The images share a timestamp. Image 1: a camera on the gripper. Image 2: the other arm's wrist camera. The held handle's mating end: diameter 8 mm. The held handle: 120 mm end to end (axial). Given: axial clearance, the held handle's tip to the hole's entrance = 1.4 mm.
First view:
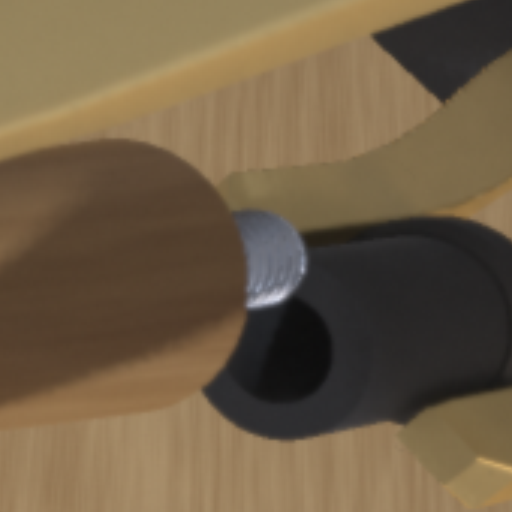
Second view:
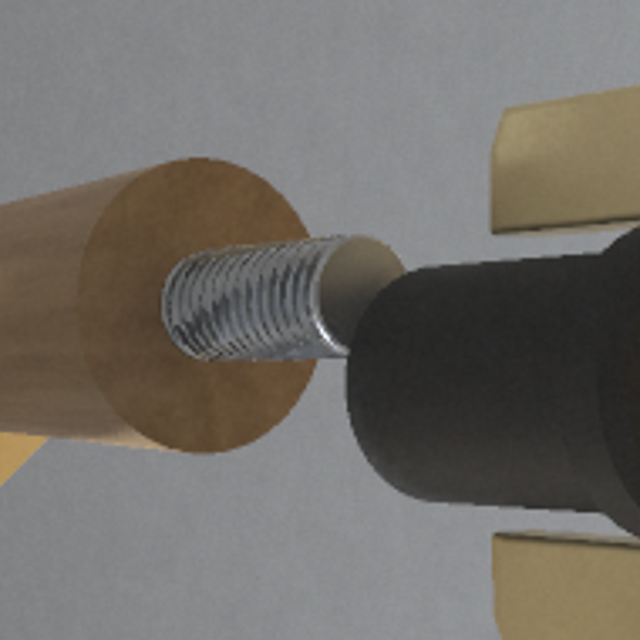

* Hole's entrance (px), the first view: (275, 347)
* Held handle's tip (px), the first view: (258, 257)
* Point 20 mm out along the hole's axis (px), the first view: (115, 375)
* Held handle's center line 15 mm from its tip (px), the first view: (138, 273)
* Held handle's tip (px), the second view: (364, 295)
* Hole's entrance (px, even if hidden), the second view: (441, 384)
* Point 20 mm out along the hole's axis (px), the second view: (256, 385)
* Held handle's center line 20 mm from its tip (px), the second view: (187, 307)
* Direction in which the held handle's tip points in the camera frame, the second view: [0.45, 0.00, -0.90]
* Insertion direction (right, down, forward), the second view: [0.45, 0.00, -0.90]
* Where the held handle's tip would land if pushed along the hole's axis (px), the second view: (379, 294)
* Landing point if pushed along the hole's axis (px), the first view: (269, 255)

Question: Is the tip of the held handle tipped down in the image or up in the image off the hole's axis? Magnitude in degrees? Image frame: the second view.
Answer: 0 deg
